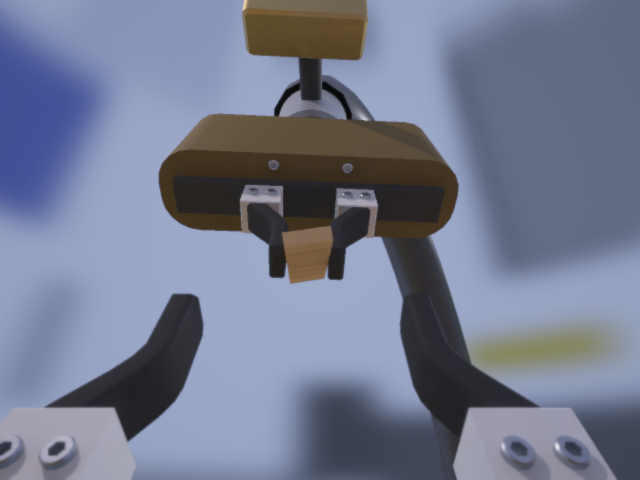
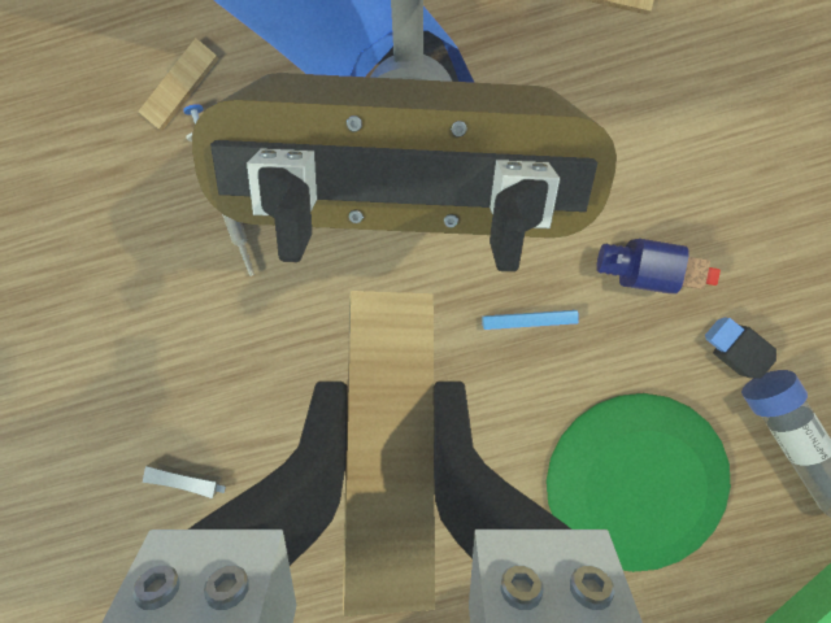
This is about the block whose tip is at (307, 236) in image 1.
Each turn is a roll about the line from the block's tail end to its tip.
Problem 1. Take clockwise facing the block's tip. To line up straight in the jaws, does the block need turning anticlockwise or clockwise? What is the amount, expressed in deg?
clockwise, 10.9°
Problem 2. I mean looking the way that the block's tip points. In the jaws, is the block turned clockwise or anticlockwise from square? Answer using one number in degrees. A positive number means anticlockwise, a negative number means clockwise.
-10.9
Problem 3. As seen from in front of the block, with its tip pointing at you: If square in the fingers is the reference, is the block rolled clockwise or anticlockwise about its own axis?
anticlockwise
